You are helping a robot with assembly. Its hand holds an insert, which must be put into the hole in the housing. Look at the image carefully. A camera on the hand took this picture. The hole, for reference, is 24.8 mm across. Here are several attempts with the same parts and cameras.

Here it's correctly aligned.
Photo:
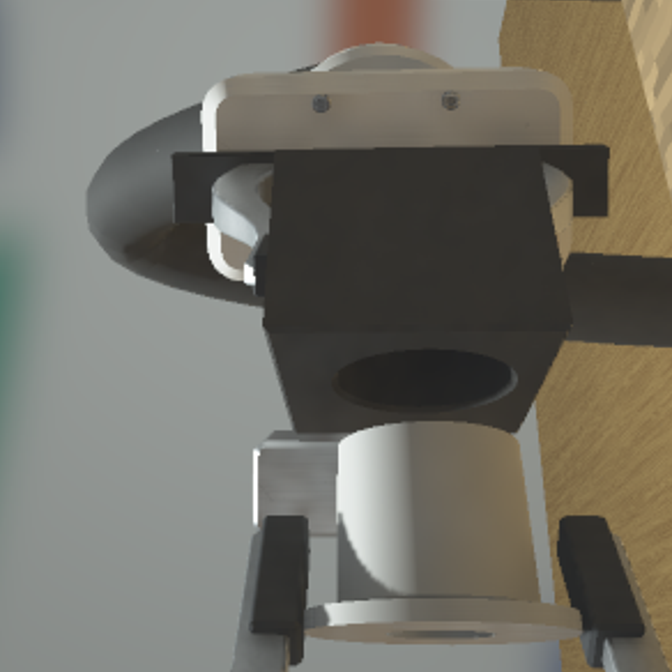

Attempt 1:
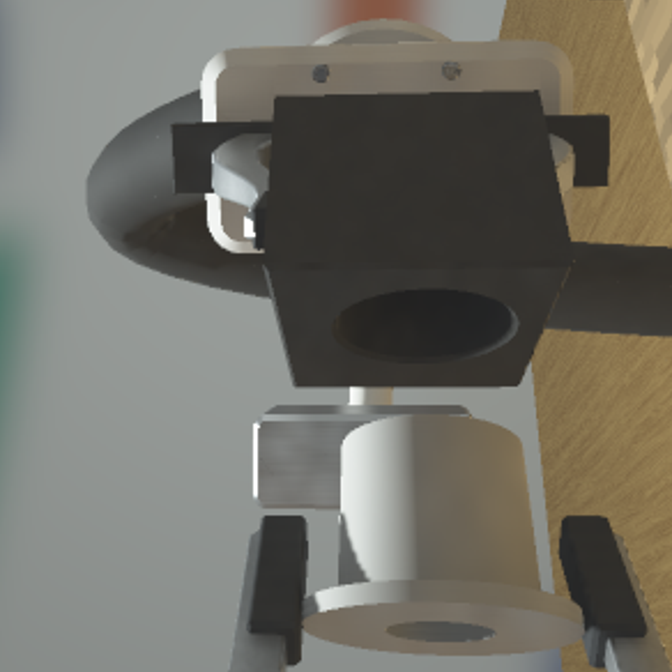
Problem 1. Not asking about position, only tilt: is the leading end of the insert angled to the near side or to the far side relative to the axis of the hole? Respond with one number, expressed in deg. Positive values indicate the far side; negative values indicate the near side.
4.9
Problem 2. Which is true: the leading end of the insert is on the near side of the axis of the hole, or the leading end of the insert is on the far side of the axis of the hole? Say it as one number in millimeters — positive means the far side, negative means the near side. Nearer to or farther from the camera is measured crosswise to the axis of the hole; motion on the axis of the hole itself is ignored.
6
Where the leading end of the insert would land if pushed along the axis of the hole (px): (424, 346)
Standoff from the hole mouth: 14 mm

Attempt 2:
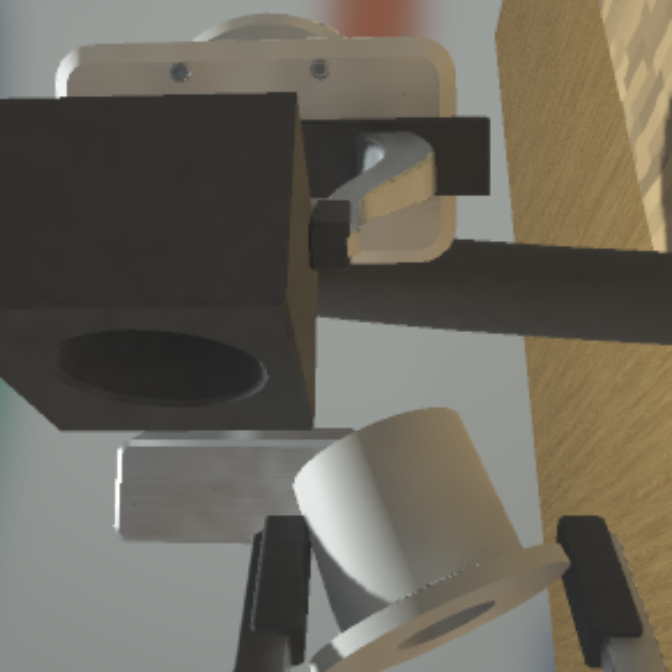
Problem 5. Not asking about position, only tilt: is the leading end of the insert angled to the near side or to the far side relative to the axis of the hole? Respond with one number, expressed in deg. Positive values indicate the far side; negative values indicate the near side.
6.7
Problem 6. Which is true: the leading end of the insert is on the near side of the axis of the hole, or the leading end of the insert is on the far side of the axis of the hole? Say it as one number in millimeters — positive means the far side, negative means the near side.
16
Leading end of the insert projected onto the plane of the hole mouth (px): (377, 420)
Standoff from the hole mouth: 5 mm

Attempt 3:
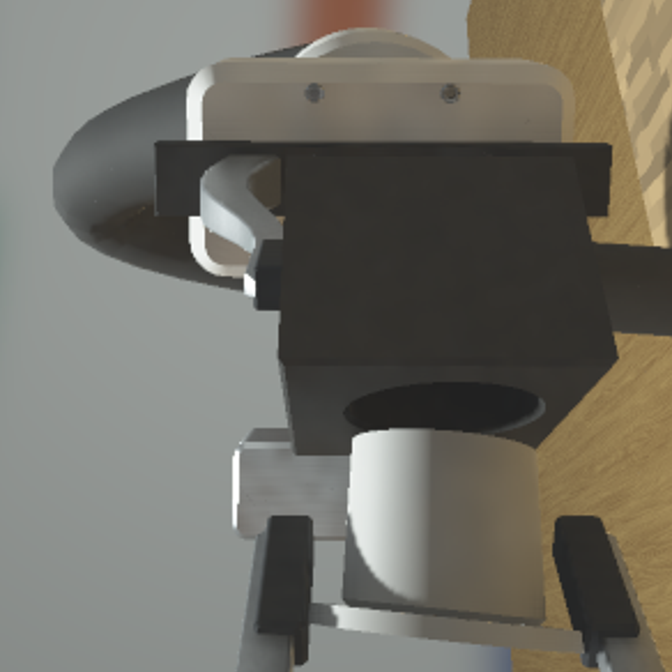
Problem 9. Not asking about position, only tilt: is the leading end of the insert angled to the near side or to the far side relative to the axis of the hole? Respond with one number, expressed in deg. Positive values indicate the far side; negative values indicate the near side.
-3.2
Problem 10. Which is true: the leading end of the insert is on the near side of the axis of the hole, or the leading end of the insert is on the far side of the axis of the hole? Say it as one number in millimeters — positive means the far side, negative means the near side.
5
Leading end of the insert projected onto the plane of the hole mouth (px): (441, 422)
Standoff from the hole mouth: 3 mm

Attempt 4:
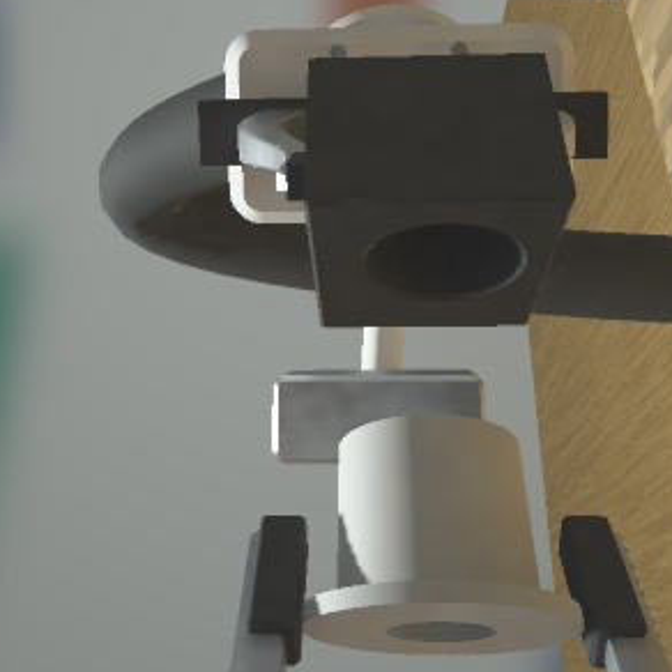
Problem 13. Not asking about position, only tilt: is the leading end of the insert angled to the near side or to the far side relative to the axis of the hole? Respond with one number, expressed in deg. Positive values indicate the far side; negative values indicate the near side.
4.8
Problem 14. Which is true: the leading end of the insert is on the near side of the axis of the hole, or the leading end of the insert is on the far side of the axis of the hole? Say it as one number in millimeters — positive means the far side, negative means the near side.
-1
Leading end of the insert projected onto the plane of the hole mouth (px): (416, 265)
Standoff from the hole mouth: 28 mm

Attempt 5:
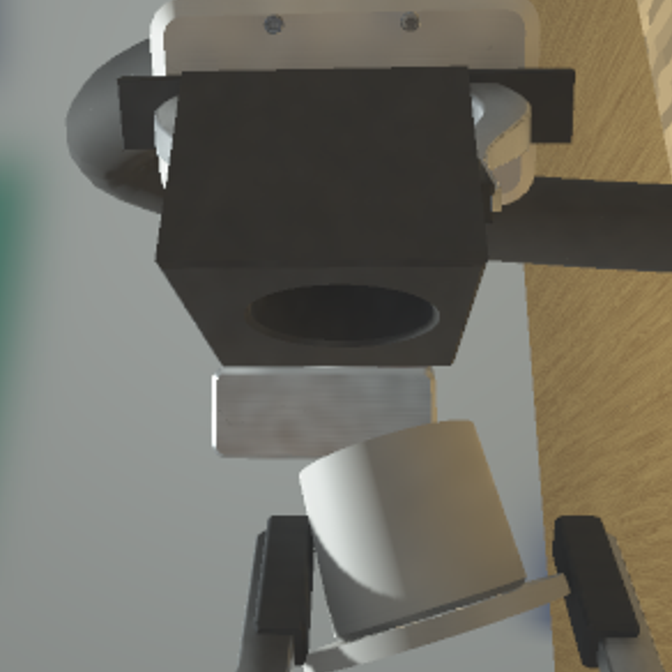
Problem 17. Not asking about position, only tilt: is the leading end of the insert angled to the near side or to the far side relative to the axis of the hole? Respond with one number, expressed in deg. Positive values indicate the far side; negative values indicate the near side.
0.4
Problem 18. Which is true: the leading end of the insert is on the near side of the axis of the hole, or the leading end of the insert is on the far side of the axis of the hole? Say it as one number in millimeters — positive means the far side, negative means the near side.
9
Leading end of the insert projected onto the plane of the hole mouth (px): (384, 339)
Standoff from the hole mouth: 15 mm

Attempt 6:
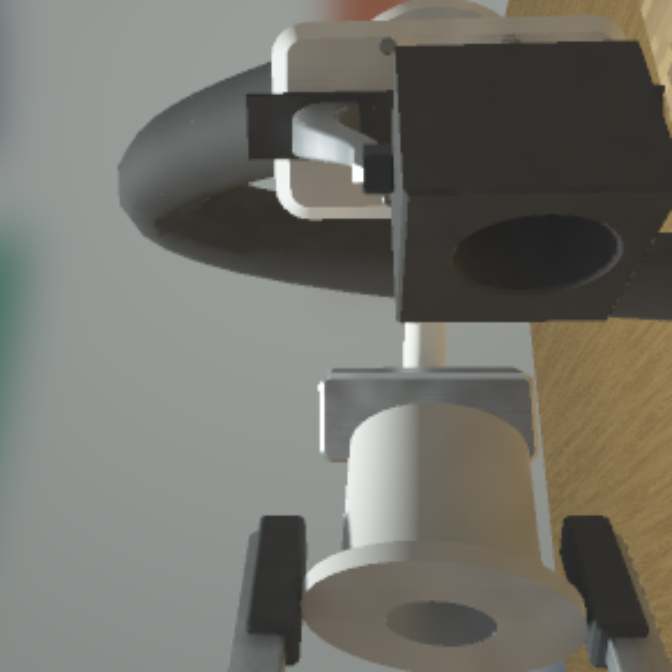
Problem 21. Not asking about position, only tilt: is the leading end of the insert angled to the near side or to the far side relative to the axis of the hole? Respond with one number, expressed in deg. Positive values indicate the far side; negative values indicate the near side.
15.1
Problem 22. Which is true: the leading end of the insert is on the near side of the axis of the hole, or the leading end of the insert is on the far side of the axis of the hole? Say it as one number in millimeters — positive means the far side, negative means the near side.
1
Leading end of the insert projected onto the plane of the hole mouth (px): (424, 272)
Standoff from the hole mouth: 27 mm
